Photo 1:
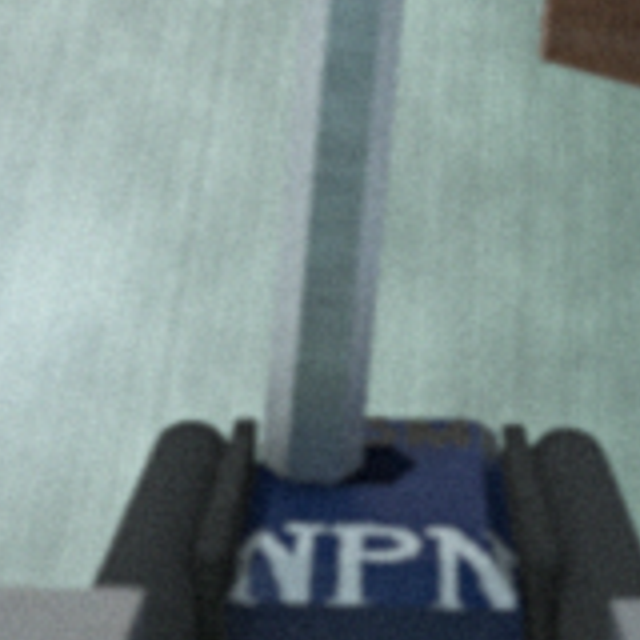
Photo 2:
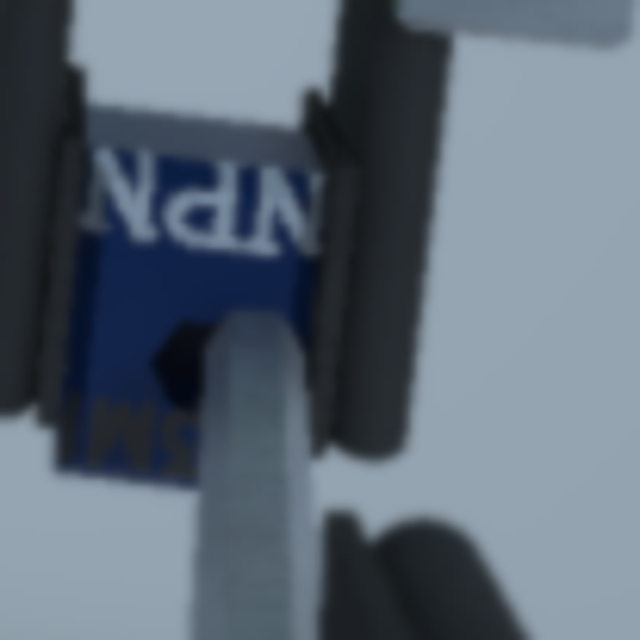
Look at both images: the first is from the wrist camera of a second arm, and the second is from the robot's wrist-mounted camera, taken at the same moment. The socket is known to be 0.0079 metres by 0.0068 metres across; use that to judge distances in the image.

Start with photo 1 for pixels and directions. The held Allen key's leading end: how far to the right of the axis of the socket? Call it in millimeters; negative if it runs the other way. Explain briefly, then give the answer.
Tip at (309, 467), socket at (363, 463)
Gap along the axis ≈ 0.6 mm
Pushed straight in, it lands at (309, 475)
Its miss has a component of 53.7 px to the left
Scale that way ≈ 14.24 px/mm
Offset = 53.7 / 14.24 = 3.8 mm
Answer: -3.8
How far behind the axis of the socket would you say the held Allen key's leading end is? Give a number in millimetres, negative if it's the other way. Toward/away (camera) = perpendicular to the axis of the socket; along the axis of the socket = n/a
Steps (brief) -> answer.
Photo 1: tip at (309, 467), socket at (363, 463)
Photo 2: tip at (254, 349), socket at (201, 367)
Let g be the gap along the axis, d the offset away from photo 1's camera, and s the offset to the right in photo 1
s ≈ -3.8 mm
In photo 1 it looks -0.3 mm out along the axis: 0.91 g + 0.42 d + 0.01 s = -0.3
In photo 2 it looks -0.6 mm out along the axis: 0.31 g + 0.92 d - 0.24 s = -0.6
Solving: g = 0.6 mm, d = -1.8 mm
Answer: -1.8
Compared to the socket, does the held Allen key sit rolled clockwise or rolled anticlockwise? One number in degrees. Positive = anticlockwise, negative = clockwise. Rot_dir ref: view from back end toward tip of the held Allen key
4
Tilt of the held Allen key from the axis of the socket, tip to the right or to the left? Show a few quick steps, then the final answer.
Tip at (309, 467)
30 mm back along its center line: (349, 39)
If it were straight, that would be at (314, 39)
The difference has a component of 35.1 px to the right
At about 14.59 px/mm, that's 35.1 / 14.59 = 2.4 mm
Its back end leans asin(2.4 / 30) = 5° that way, so its tip points to the left
Answer: left
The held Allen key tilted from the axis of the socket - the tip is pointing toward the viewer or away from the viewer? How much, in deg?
toward, 2°
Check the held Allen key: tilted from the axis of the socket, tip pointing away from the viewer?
no
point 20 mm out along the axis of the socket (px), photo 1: (367, 186)
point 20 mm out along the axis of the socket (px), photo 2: (220, 464)
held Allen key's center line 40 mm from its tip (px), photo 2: (255, 591)
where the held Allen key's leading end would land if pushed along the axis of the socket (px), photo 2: (254, 347)
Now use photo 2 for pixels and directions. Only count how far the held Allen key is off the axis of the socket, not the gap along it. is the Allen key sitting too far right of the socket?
yes
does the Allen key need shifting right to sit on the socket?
no
